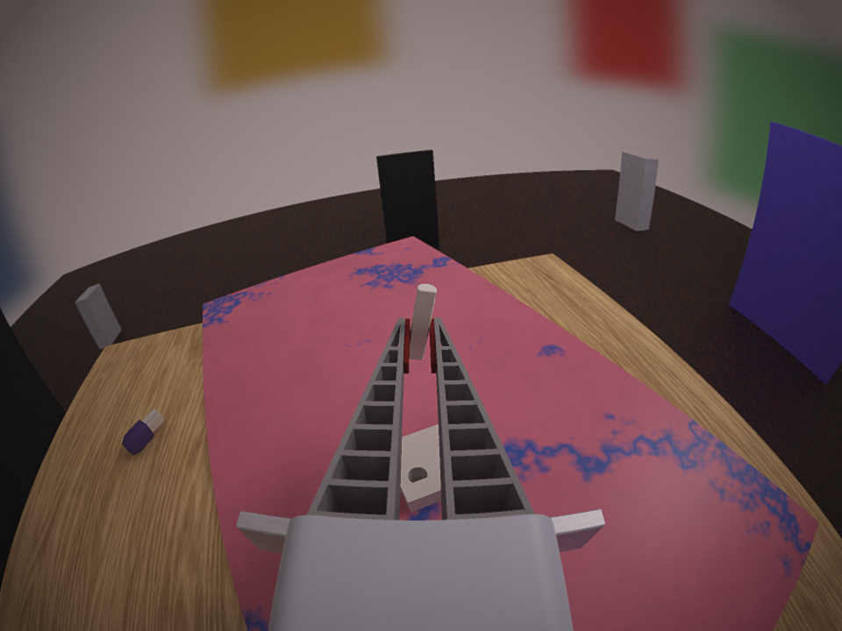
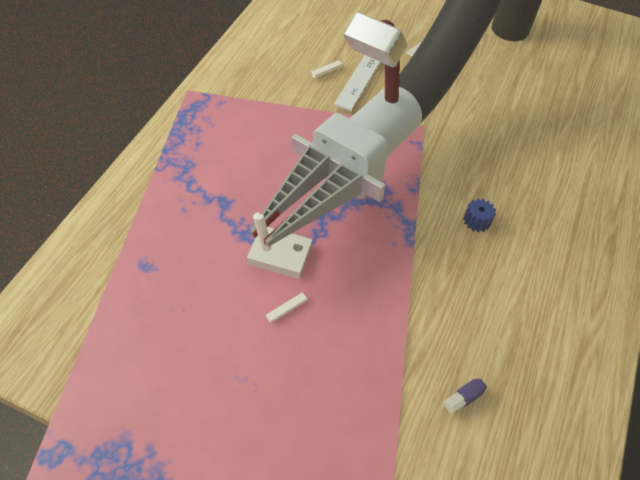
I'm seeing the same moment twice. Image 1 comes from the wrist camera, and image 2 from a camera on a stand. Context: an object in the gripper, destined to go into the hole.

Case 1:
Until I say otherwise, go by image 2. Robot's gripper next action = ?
Tilt the object's rear end 9 degrees to the right and 8 degrees toward the viewer, pivoting on its lower end. Twist it 22 degrees anticlockwise, as seen from its rear end. Shift the object 28.9 mm to the right and 31.6 mm away from the viewer. Then guide it straight in.
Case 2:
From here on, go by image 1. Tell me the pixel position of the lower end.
(414, 356)
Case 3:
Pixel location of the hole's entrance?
(417, 475)
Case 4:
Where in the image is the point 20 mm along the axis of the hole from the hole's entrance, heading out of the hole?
(414, 454)
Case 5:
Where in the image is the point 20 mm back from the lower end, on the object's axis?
(420, 325)
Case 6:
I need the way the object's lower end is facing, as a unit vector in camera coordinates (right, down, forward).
[-0.13, 0.82, 0.55]
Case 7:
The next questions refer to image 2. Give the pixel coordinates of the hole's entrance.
(298, 247)
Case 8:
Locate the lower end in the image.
(266, 248)
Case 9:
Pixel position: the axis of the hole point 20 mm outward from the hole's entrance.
(298, 235)
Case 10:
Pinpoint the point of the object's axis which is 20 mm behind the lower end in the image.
(262, 232)
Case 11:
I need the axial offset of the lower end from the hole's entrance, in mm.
45.2
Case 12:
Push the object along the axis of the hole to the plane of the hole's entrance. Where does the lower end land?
(267, 274)
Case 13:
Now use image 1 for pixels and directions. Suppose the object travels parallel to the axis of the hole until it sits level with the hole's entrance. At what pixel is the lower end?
(420, 413)
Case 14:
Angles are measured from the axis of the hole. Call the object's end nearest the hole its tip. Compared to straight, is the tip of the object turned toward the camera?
No
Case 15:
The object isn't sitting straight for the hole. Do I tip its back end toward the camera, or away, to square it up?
Away
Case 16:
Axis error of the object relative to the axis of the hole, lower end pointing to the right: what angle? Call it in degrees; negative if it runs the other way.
-12
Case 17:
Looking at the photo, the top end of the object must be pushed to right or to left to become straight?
left
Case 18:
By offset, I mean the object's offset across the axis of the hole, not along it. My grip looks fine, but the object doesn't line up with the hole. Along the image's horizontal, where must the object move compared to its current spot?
To the left of it.
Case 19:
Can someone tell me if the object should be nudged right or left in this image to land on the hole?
It should be nudged left.
